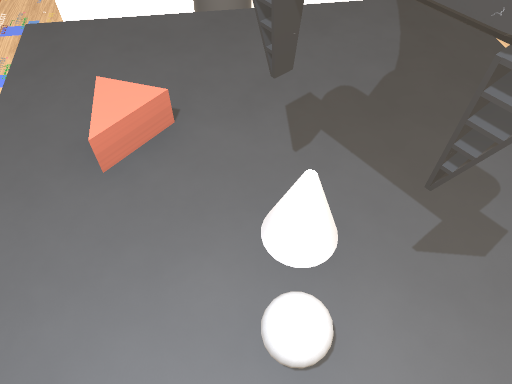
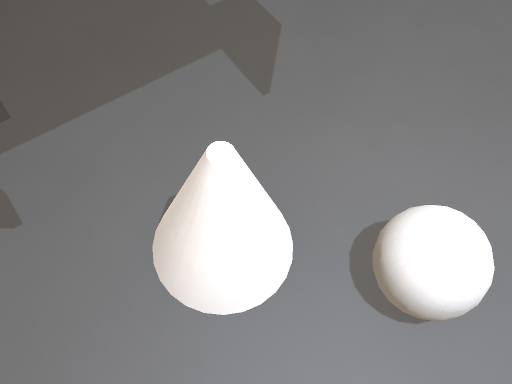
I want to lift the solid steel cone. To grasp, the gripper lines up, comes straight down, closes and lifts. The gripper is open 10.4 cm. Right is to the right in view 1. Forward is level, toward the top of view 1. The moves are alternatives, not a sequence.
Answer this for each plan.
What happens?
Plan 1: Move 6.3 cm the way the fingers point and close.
It slips out as the fingers close.
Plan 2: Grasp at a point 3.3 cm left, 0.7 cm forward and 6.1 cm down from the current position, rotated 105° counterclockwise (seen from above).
The fingers miss it, and close on air.
